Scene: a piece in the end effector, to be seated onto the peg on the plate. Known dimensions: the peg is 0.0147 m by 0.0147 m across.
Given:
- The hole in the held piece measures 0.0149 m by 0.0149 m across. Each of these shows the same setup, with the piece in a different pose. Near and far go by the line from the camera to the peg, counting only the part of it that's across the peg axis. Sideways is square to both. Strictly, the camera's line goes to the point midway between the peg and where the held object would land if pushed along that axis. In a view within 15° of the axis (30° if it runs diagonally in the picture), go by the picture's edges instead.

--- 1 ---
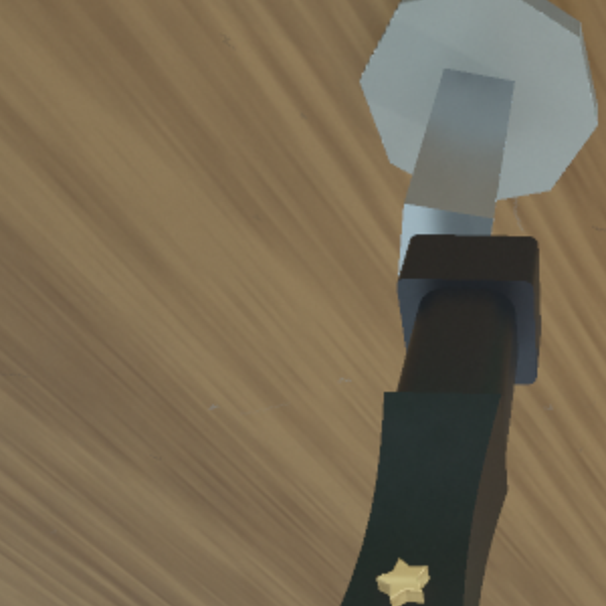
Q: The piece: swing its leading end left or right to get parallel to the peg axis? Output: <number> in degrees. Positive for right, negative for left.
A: -1
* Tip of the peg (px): [444, 248]

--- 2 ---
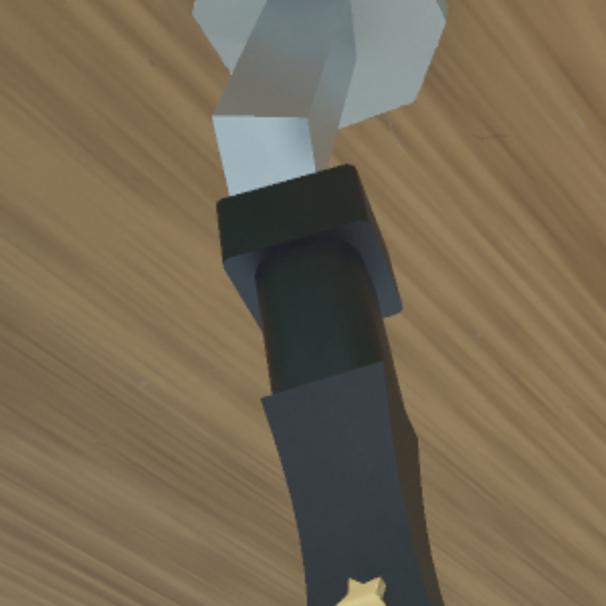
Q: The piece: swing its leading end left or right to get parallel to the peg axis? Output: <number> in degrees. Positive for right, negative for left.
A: 17
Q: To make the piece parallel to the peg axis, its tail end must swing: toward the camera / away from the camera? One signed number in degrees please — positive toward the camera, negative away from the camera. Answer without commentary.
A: 3
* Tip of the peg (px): [267, 158]
